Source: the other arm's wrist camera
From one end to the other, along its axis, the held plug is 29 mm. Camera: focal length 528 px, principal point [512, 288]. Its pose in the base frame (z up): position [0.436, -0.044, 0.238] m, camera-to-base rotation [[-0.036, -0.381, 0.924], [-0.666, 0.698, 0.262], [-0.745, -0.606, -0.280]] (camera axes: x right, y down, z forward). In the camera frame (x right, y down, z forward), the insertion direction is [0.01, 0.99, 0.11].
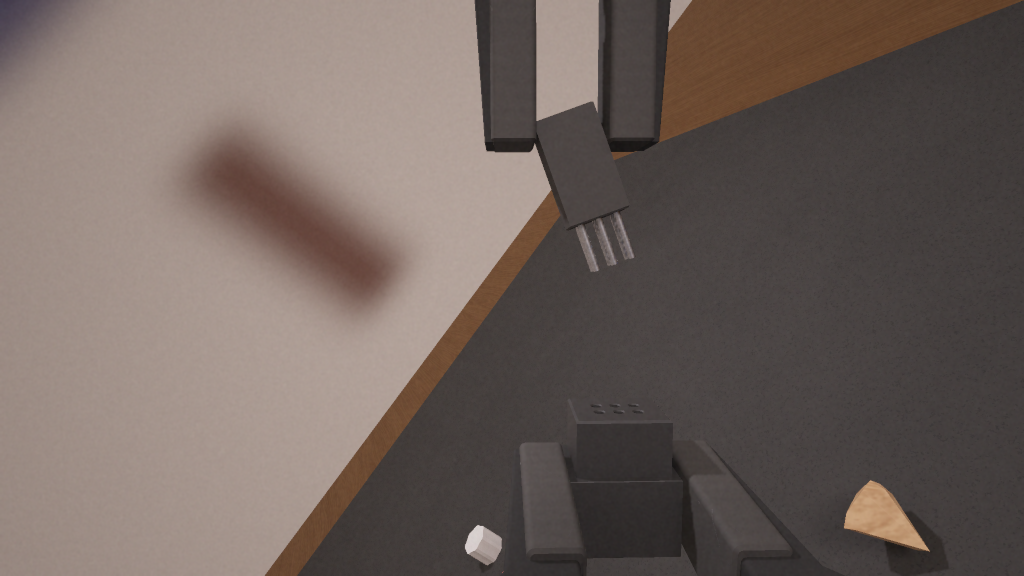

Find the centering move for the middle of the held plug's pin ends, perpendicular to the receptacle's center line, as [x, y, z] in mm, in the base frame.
[-6.0, -1.1, 1.4]
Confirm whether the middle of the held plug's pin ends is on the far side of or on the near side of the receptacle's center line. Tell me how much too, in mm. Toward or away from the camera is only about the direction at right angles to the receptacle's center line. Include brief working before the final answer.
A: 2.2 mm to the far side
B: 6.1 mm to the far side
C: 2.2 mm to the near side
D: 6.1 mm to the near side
Tip at [612, 264], receptacle at [616, 408]
Gap along the axis ≈ 26.1 mm
Pushed straight in, it lands at [611, 397]
Its miss has a component of 10.3 px to the far side
Scale that way ≈ 1.68 px/mm
Offset = 10.3 / 1.68 = 6.1 mm
Final answer: B
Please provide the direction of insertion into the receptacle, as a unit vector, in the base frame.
[-0.28, 0.72, -0.64]
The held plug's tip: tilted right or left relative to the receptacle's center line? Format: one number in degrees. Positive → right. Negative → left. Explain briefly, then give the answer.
Tip at [612, 264]
20 mm back along its center line: [577, 164]
If it were straight, that would be at [614, 157]
The difference has a component of 36.8 px left
At about 5.4 px/mm, that's 36.8 / 5.4 = 6.8 mm
Its tail end leans asin(6.8 / 20) = 20° that way, so its tip points right
Final answer: 20
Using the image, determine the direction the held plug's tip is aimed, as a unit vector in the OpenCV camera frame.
[0.34, 0.94, 0.03]
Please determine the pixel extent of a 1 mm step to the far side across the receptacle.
1.8
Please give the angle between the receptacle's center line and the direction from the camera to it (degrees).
71
